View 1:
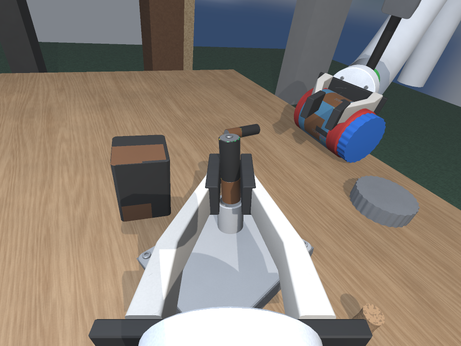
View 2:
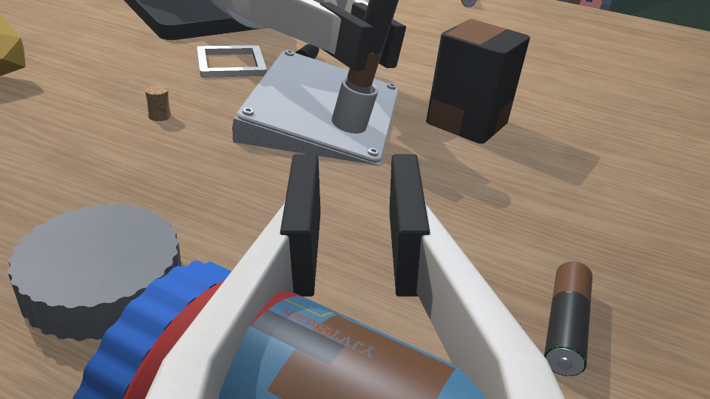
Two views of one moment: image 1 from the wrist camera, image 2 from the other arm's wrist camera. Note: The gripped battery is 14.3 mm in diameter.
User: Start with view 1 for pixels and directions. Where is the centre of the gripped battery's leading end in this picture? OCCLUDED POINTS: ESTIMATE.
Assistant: (231, 198)

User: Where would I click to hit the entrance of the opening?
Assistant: (230, 200)

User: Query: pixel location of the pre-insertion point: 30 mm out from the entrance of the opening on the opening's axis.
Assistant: (230, 165)

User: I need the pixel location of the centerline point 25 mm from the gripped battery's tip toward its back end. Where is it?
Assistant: (230, 170)

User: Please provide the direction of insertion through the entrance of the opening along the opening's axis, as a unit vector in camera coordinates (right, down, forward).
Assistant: [0.00, 0.87, 0.49]

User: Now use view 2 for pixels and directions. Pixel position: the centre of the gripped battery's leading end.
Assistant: (359, 81)

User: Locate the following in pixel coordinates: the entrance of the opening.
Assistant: (360, 85)

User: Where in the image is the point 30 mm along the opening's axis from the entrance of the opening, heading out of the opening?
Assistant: (375, 34)

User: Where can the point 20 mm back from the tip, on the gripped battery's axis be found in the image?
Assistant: (369, 47)

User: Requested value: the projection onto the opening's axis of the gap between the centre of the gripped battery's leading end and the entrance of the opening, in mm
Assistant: 1.9 mm

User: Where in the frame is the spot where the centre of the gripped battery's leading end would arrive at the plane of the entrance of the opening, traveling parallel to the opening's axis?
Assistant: (358, 84)

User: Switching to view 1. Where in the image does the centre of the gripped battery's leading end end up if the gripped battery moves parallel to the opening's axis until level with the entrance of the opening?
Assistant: (231, 200)

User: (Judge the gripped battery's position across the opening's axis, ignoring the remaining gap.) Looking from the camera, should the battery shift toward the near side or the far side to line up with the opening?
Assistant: Far side

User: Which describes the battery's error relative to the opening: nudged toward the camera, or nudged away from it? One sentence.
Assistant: It's nudged toward the camera.

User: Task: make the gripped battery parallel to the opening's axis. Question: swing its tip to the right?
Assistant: No

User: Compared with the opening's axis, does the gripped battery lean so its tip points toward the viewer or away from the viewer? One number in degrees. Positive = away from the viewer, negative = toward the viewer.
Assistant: 1

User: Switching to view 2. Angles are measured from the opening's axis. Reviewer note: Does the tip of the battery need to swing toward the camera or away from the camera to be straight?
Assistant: The tip needs to swing 2° away from the camera.

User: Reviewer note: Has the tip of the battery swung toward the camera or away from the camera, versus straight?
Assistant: The tip has swung 2° toward the camera.
